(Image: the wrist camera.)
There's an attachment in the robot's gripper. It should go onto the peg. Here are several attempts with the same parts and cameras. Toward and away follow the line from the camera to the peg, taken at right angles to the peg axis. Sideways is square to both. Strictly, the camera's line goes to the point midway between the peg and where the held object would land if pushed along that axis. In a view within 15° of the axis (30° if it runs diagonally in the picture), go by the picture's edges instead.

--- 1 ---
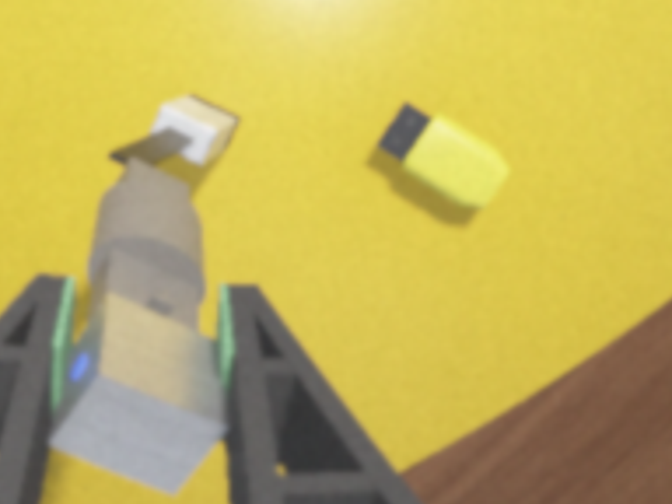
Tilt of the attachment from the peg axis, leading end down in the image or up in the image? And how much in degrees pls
up, 19°
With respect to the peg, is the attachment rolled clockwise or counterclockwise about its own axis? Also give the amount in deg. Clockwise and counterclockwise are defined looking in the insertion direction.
clockwise, 6°
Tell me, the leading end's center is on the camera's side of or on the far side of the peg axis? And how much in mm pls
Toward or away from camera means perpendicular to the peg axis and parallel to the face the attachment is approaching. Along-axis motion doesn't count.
camera's side, 4.2 mm
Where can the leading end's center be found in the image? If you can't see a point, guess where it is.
(151,184)

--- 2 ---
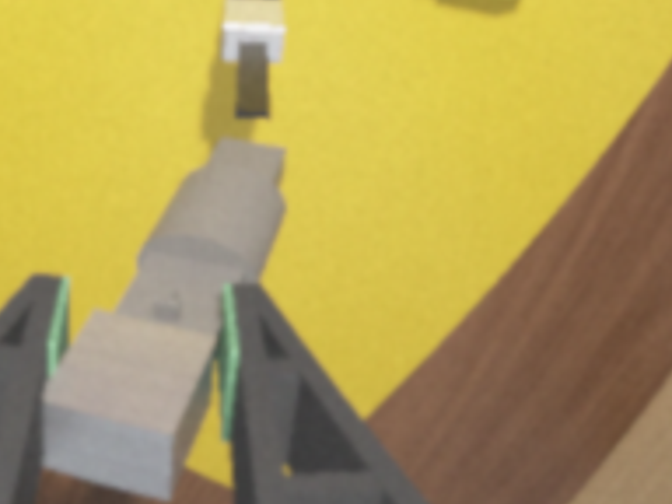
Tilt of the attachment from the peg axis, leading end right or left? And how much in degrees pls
right, 13°
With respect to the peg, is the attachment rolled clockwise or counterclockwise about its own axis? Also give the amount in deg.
0°
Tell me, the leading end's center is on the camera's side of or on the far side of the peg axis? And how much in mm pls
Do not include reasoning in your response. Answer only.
far side, 1.8 mm
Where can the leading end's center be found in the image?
(252,157)

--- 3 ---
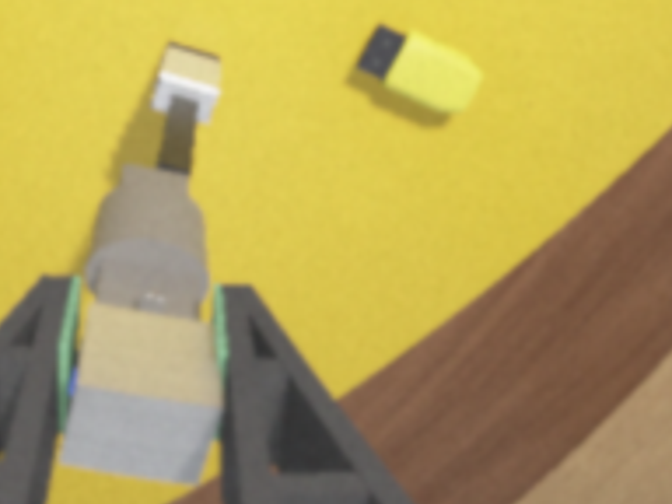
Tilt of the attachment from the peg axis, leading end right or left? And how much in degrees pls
left, 3°
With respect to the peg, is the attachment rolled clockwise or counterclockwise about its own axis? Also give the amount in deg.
counterclockwise, 5°
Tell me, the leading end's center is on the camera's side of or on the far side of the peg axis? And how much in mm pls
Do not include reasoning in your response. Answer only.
camera's side, 0.6 mm
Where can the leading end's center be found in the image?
(152,184)
